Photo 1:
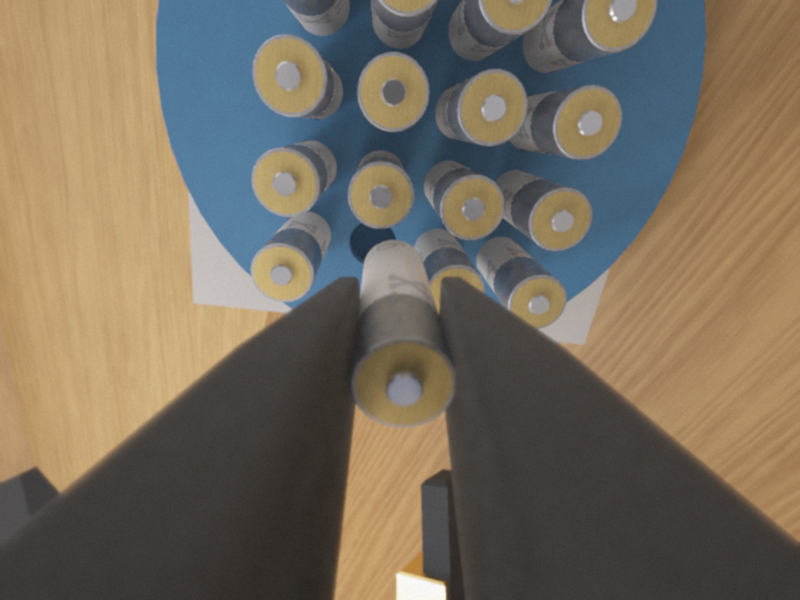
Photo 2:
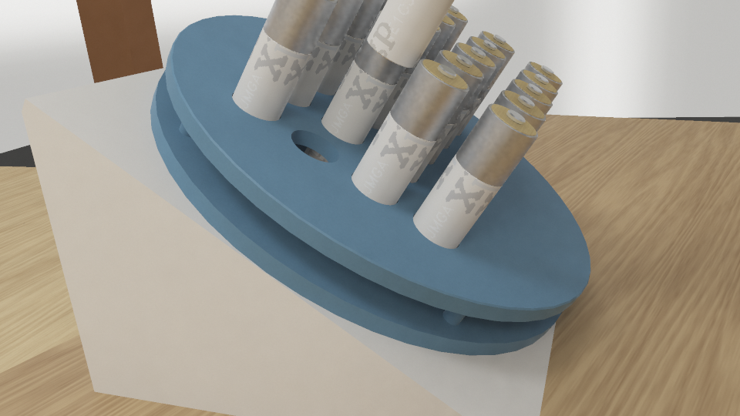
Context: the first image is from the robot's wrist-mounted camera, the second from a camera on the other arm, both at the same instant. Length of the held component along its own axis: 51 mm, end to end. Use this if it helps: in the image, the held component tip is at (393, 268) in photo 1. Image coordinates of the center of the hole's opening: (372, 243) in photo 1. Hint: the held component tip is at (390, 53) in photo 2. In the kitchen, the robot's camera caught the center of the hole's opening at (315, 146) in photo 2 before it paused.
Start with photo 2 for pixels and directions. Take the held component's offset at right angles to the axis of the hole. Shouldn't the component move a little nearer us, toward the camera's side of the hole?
Yes
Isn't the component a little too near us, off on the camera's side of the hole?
No
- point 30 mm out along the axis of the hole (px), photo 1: (371, 274)
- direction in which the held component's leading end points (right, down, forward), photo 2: [-0.47, 0.75, 0.46]
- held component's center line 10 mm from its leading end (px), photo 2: (410, 18)
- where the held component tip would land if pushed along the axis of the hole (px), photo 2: (334, 153)
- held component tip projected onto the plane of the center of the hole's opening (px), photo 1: (390, 235)
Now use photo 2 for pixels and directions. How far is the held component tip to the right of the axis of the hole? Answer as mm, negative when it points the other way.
6
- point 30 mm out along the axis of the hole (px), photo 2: (366, 52)
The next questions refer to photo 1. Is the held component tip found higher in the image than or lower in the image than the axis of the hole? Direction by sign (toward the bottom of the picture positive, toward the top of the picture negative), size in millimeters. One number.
-2
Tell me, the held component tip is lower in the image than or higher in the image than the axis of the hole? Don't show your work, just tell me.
higher
